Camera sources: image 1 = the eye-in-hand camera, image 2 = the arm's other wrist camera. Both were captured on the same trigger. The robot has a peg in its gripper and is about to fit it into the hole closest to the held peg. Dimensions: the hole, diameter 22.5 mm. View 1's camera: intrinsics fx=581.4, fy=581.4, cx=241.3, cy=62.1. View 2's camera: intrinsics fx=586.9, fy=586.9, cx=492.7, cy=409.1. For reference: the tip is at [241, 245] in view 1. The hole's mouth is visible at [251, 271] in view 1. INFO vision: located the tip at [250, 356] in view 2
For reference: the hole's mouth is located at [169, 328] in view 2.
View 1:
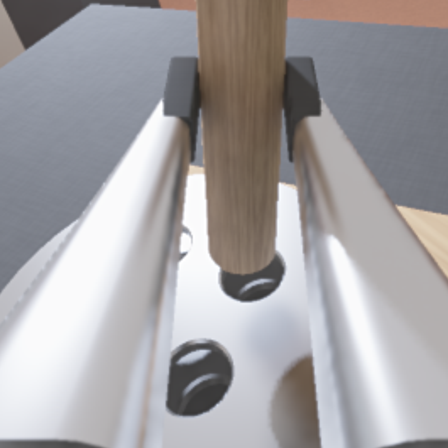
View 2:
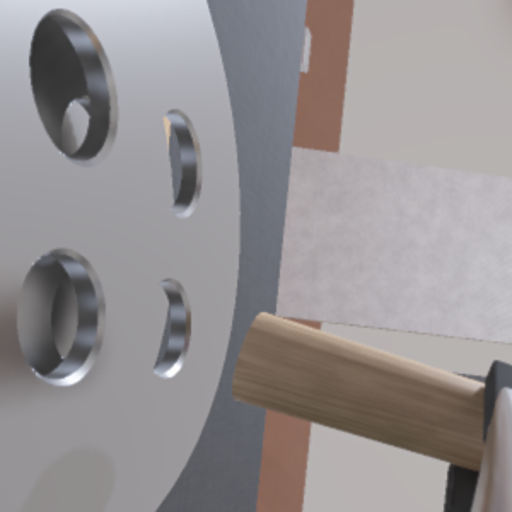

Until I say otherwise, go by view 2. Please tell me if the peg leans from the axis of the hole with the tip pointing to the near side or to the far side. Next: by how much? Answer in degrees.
5 deg to the near side
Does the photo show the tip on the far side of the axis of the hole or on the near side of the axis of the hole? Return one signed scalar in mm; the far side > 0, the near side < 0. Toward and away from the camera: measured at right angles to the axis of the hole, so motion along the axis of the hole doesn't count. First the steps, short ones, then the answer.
View 2: tip at [250, 356], hole at [169, 328]
View 1: tip at [241, 245], hole at [251, 271]
Let g be the gap along the axis, d the offset away from view 2's camera, and s the offset downward in view 2
s ≈ 4.5 mm
In view 2 it looks 17.2 mm out along the axis: 0.91 g + 0.41 d - 0.01 s = 17.2
In view 1 it looks -0.4 mm across the axis (right is positive): 0.68 d + 0.74 s = -0.4
Solving: g = 21.4 mm, d = -5.5 mm
Final answer: -5.5
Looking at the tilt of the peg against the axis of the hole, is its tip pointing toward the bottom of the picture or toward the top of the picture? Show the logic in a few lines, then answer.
Tip at [250, 356]
50 mm back along its center line: [448, 417]
If it were straight, that would be at [458, 379]
The difference has a component of 39.8 px toward the bottom of the picture
At about 3.98 px/mm, that's 39.8 / 3.98 = 10.0 mm
Its back end leans asin(10.0 / 50) = 12° that way, so its tip points toward the top of the picture
Final answer: up
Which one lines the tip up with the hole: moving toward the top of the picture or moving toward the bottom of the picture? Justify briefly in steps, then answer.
Tip at [250, 356], hole at [169, 328]
Gap along the axis ≈ 21.4 mm
Pushed straight in, it lands at [157, 345]
Its miss has a component of 18.5 px toward the bottom of the picture
Scale that way ≈ 4.17 px/mm
Offset = 18.5 / 4.17 = 4.4 mm
Final answer: up
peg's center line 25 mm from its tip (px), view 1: [241, 187]
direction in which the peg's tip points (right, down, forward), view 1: [0.00, 0.85, 0.53]
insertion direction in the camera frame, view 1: [0.22, 0.83, 0.51]
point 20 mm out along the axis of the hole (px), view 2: [253, 338]
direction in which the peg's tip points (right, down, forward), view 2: [-0.94, -0.30, -0.19]
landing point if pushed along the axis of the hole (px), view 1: [255, 288]
